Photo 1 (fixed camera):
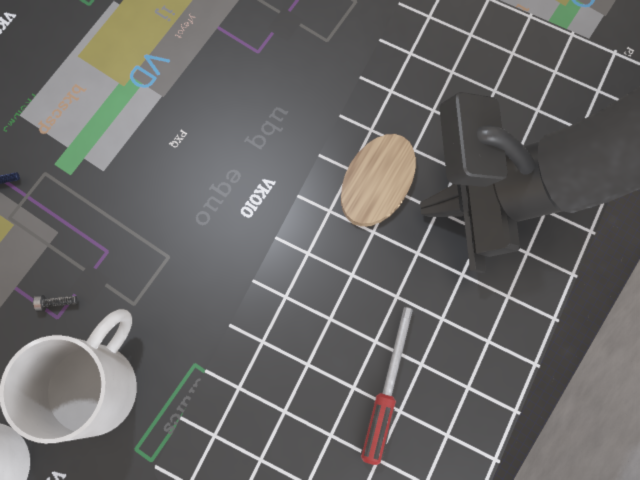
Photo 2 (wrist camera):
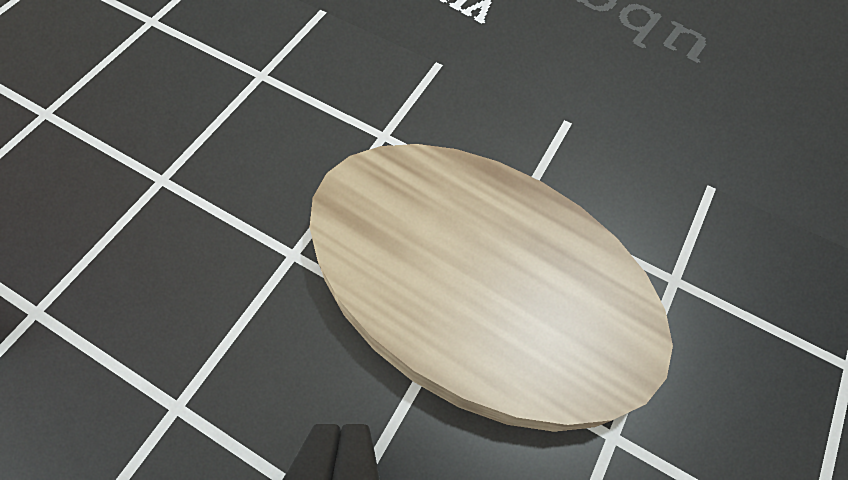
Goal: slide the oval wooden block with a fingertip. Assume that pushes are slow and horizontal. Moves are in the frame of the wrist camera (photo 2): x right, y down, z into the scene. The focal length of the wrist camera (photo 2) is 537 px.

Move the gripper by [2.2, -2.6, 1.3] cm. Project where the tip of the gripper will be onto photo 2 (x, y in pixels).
[441, 325]

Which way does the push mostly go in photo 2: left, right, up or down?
up

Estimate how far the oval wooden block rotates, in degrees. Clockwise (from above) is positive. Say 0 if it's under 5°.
0

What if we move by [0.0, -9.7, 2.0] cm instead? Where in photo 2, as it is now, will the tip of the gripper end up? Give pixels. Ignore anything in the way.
[354, 43]

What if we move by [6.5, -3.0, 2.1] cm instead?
[607, 303]

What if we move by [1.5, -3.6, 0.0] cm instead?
[411, 287]
